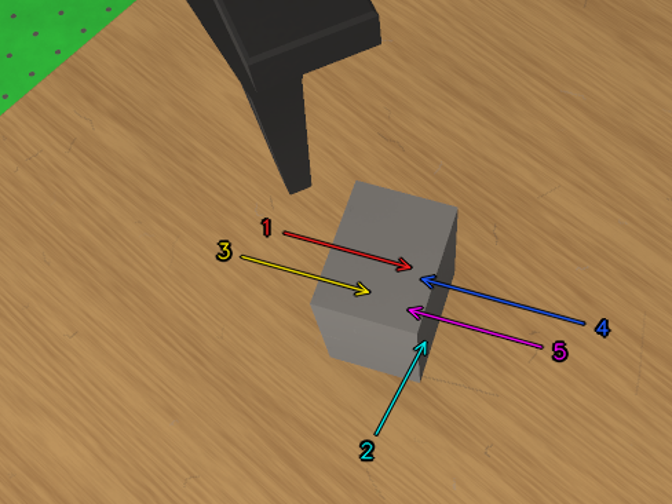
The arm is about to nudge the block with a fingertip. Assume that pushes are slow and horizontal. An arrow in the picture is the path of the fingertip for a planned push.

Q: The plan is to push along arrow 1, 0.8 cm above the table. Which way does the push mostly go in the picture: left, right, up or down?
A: right

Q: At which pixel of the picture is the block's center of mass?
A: [389, 287]

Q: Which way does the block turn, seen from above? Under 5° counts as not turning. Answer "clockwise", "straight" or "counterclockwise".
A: clockwise
